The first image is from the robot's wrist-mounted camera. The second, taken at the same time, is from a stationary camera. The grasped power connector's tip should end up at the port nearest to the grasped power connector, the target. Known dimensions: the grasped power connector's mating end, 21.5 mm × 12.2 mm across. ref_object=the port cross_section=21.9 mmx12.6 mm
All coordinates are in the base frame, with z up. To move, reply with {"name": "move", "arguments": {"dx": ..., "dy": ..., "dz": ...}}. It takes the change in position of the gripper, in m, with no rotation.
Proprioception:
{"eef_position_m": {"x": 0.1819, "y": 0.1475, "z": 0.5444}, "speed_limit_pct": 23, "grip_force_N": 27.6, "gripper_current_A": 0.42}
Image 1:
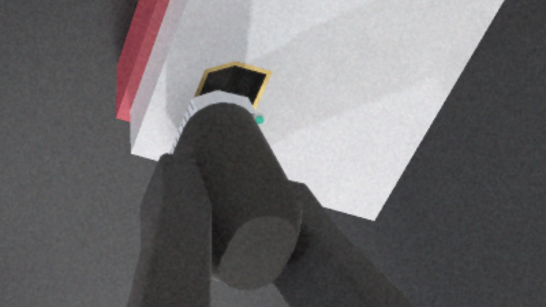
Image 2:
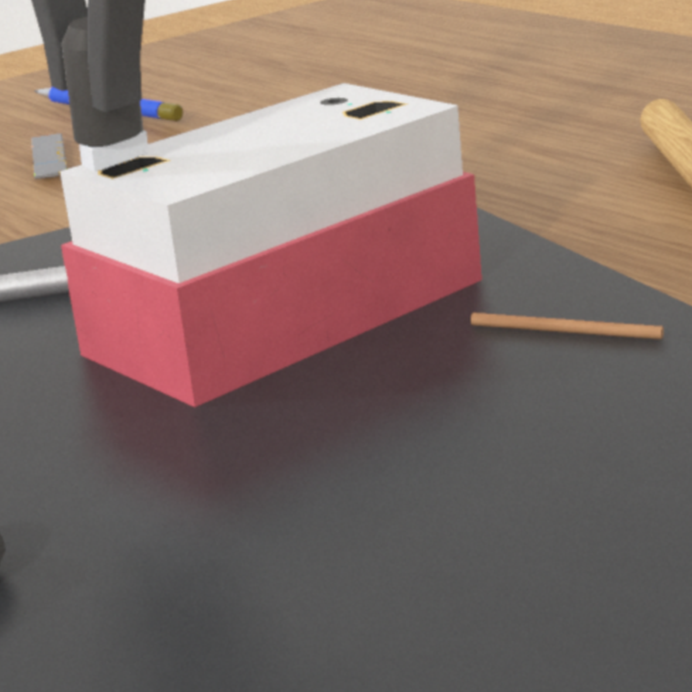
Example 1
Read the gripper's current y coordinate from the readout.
0.1475 m
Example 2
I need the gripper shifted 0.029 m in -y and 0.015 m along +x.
{"name": "move", "arguments": {"dx": 0.0150, "dy": -0.0290, "dz": 0.0000}}
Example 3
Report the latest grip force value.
27.6 N
